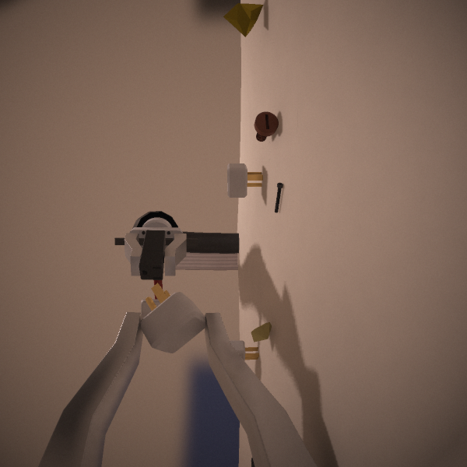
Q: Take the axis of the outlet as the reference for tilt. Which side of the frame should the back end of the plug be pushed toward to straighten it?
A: Left
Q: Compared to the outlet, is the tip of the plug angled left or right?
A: Left.
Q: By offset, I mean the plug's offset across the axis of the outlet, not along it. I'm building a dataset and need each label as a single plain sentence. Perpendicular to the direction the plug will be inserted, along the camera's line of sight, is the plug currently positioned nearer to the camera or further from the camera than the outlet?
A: It is positioned nearer to the camera.
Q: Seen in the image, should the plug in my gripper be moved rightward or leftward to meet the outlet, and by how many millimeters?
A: Leftward, 4 mm
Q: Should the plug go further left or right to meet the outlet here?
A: left
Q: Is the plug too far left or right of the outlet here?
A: right
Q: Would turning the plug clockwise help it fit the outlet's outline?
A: Yes.
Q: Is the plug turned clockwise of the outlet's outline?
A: No.
